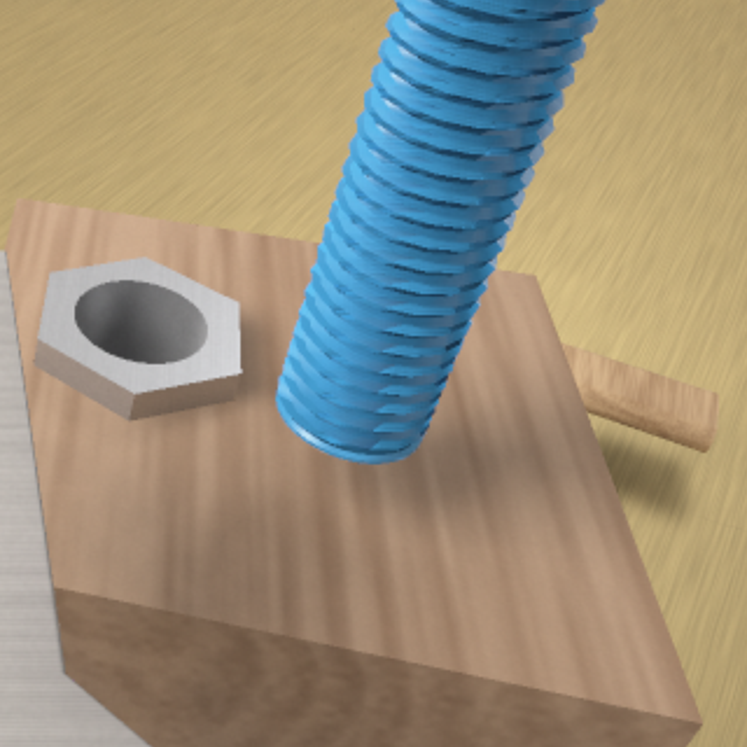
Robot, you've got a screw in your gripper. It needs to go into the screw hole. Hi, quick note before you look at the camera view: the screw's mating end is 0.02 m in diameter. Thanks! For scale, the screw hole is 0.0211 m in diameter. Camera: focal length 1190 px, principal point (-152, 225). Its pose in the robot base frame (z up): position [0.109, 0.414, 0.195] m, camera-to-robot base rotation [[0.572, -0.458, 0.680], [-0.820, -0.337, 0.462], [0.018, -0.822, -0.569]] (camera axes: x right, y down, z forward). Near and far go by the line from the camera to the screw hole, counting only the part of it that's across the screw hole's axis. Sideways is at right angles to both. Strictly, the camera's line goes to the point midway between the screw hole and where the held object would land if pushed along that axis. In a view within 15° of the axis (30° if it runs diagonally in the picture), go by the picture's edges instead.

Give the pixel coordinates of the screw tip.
(347, 415)
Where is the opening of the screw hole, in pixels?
(140, 320)
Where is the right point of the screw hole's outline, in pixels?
(206, 338)
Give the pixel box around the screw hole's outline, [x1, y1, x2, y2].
[74, 280, 207, 363]
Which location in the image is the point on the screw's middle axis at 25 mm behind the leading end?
(399, 270)
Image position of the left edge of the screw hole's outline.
(76, 302)
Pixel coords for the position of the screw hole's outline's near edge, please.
(125, 359)
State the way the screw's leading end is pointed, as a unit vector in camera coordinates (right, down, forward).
[-0.02, 0.82, 0.57]
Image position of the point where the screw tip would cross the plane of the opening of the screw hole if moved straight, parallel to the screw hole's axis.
(334, 451)
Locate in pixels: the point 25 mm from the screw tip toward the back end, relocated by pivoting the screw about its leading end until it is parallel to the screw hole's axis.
(398, 269)
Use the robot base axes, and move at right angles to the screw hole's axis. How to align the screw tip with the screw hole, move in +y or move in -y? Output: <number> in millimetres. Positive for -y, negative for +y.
-34.1
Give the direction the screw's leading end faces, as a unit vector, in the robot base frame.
[0.00, 0.00, -1.00]
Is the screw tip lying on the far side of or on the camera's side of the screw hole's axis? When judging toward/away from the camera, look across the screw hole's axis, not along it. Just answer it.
camera's side
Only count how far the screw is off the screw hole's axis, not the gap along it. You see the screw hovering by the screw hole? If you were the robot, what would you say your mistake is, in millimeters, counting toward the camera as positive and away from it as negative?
+17.3 mm
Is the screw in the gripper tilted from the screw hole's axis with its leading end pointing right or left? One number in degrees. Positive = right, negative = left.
0
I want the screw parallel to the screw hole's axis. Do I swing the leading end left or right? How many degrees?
0°
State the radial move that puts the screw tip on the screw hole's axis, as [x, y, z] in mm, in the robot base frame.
[11.1, 34.1, 0.0]
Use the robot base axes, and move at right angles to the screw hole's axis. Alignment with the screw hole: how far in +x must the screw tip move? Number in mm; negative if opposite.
+11.1
